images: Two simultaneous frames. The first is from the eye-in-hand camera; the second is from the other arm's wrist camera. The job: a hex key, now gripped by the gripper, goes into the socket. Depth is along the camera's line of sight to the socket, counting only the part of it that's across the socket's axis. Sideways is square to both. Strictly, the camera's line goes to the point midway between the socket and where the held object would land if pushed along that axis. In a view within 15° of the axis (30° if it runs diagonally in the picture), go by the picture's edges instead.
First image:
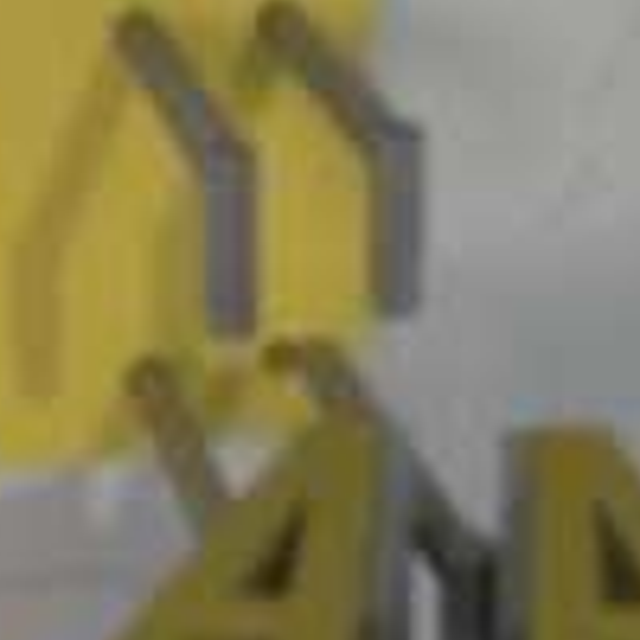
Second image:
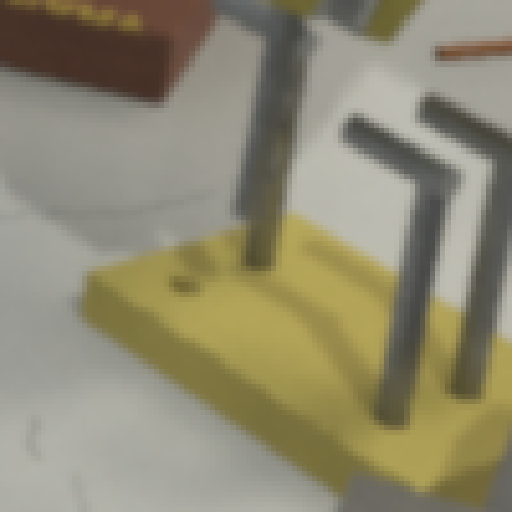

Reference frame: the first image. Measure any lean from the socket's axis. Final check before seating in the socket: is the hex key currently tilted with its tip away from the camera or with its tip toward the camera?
It is tilted with its tip 2° away from the camera.
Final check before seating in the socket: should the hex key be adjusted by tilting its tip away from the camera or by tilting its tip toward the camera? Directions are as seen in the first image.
It should be adjusted by tilting its tip 2° toward the camera.
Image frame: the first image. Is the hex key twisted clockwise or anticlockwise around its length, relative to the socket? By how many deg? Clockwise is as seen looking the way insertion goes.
Unclear from this view: somewhere between 23° clockwise and 12° anticlockwise. I'd look again from closer, or from another side.
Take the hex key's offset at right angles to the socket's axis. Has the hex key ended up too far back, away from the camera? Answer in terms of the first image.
No
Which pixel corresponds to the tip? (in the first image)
(314,354)
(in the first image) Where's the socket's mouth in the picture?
(280,357)
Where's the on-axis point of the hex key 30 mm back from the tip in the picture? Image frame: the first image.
(461,564)
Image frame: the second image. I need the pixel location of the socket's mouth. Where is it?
(185,286)
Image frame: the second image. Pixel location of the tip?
(248,217)
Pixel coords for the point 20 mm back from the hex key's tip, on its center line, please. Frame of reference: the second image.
(282,43)
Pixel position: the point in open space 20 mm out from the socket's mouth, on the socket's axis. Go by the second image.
(212,115)
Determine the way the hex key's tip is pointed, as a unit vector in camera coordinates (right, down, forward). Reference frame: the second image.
[-0.11, 0.93, 0.34]
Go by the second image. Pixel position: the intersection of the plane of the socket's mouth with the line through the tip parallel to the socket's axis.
(232,313)
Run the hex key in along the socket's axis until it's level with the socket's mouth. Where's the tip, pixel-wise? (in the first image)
(272,287)
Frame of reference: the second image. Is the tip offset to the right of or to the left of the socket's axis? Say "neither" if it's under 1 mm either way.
Right
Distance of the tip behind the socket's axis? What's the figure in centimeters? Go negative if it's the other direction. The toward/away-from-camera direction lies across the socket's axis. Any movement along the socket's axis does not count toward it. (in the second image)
-0.4
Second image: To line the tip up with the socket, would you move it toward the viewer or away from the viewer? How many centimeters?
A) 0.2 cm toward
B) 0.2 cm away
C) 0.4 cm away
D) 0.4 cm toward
C
